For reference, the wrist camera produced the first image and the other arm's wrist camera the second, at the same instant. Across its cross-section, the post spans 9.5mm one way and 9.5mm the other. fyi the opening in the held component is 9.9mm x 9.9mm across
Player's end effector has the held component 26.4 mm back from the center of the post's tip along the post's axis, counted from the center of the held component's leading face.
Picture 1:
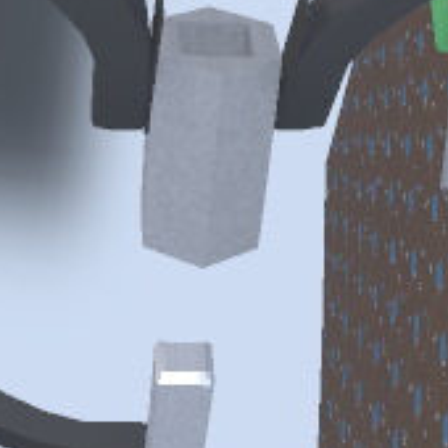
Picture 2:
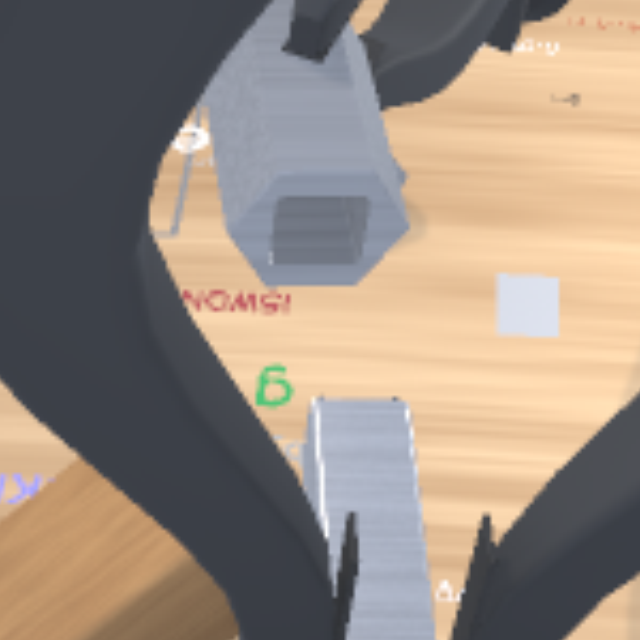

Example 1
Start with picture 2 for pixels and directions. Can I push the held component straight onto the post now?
No. Tilt the held component's back end 4° right, pivoting on its leading end. Move the held component 1.7 mm right. Then push it straight on.
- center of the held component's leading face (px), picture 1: (198, 228)
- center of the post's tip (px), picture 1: (185, 357)
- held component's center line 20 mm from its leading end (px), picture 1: (208, 113)
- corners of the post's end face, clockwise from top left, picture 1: (160, 339), (207, 340), (210, 375), (161, 374)
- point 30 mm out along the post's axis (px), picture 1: (200, 217)
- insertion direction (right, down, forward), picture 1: [0.01, 0.79, 0.61]
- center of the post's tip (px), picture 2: (353, 421)
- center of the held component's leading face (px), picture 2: (319, 231)
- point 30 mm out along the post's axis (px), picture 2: (332, 208)
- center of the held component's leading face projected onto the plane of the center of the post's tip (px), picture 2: (336, 420)
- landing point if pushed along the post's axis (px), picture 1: (184, 349)
